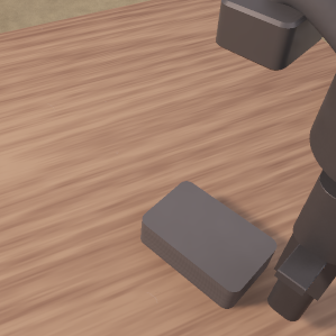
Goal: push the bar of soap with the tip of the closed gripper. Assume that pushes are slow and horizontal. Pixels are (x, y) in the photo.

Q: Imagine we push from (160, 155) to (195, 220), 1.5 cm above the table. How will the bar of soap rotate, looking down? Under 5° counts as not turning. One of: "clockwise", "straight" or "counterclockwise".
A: straight
